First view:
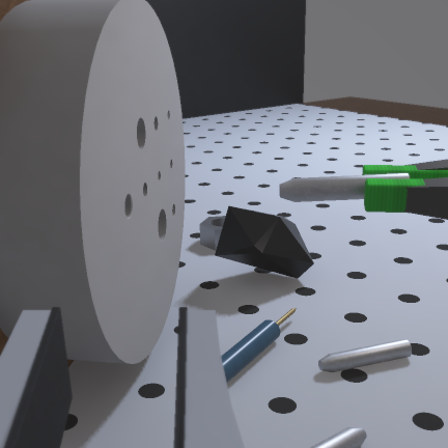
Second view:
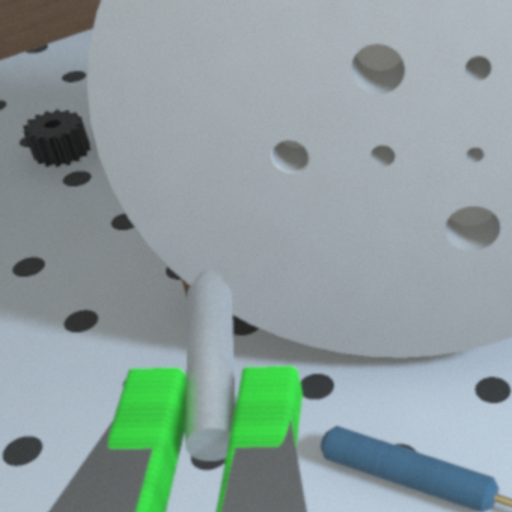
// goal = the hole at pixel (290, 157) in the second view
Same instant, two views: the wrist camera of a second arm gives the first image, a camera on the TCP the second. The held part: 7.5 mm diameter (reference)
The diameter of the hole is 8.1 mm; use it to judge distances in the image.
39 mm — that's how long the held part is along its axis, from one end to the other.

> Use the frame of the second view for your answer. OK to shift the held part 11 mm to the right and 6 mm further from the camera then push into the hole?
No. Tilt the held part's back end 9.0° to the left and 3.9° further from the camera, pivoting on its tip. Then make that move, and slide it straight in.
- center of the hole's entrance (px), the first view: [128, 206]
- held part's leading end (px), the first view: [279, 190]
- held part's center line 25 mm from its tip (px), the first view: [360, 187]
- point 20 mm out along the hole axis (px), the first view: [185, 207]
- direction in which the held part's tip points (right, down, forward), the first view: [-1.00, 0.04, 0.05]
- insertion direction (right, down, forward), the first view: [-0.98, -0.04, 0.20]
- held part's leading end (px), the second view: [209, 278]
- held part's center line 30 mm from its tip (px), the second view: [210, 400]
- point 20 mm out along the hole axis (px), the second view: [280, 209]
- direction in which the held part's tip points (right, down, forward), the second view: [-0.19, -0.70, 0.69]
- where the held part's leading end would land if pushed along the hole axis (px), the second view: [248, 123]
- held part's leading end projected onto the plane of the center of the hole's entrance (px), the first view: [119, 188]
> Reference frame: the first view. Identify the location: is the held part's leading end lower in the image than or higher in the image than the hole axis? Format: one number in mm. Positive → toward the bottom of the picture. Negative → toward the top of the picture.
-6
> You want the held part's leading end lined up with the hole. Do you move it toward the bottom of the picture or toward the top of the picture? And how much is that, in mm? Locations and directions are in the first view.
down, 6 mm
